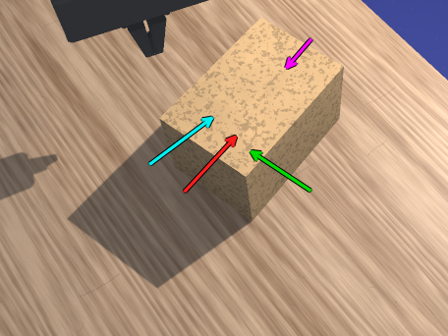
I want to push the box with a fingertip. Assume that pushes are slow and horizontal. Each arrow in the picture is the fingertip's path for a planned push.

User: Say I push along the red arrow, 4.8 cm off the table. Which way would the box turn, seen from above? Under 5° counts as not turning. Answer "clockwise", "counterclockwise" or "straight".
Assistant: straight
